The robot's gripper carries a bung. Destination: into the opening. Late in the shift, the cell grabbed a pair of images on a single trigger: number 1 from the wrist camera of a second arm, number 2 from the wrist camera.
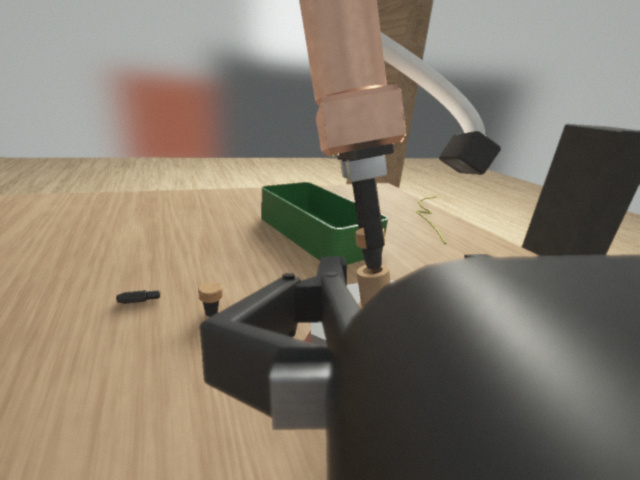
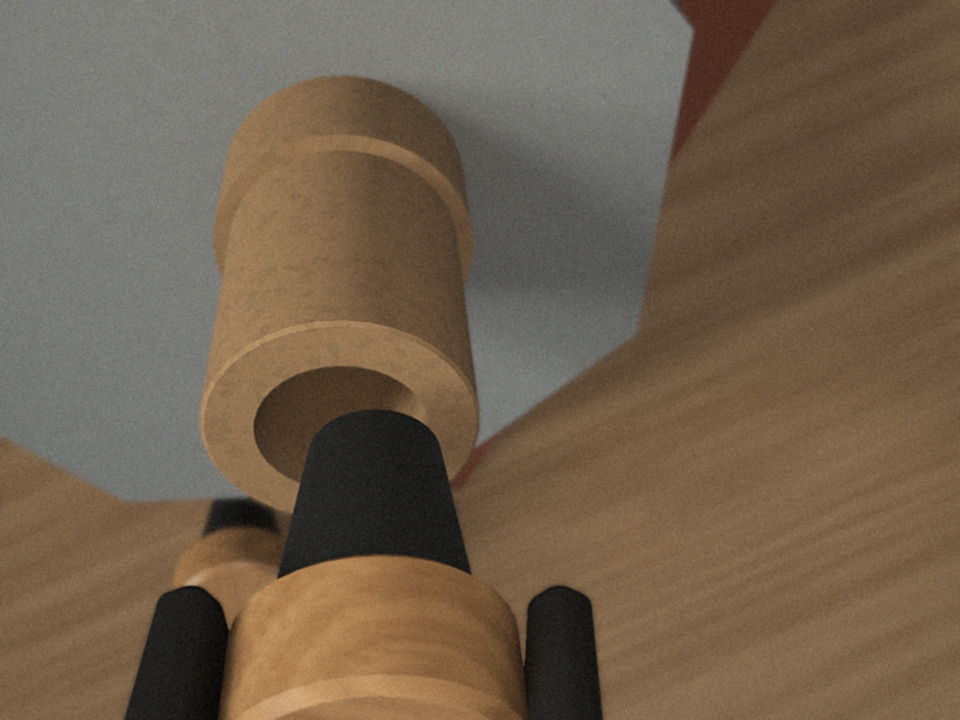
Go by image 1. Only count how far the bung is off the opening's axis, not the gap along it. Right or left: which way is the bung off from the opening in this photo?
It's off to the right.

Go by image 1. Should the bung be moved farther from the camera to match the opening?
Yes

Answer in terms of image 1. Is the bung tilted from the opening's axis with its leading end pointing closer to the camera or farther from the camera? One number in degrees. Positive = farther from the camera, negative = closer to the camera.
-1
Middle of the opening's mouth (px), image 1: (372, 270)
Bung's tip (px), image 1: (374, 266)
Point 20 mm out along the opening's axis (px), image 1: (370, 248)
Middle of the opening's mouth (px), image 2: (342, 431)
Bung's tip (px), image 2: (375, 456)
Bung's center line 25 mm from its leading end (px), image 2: (375, 689)
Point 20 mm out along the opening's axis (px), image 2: (339, 595)
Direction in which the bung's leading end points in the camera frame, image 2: [-0.08, -0.66, 0.75]
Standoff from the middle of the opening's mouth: 5 mm
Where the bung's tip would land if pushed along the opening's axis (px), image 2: (374, 421)
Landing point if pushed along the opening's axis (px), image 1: (374, 271)
